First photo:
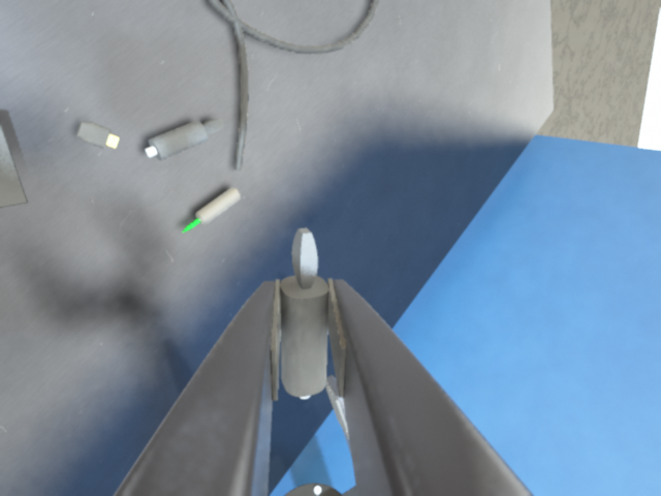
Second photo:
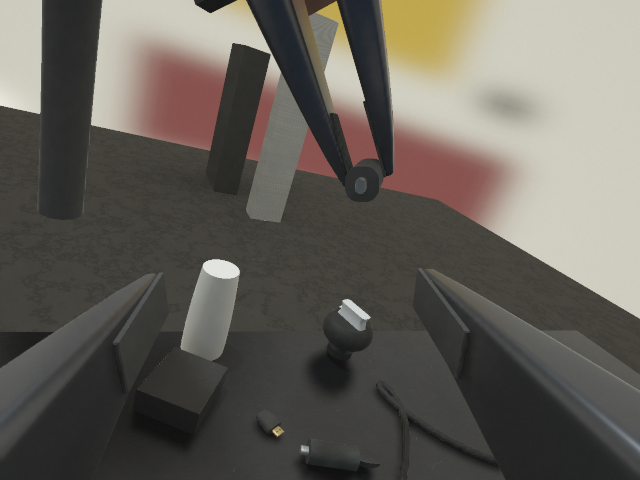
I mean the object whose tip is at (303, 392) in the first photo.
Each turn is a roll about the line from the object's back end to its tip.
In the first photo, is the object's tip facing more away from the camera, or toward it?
away
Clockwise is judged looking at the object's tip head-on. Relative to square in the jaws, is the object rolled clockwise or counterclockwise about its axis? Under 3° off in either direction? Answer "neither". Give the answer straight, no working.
clockwise
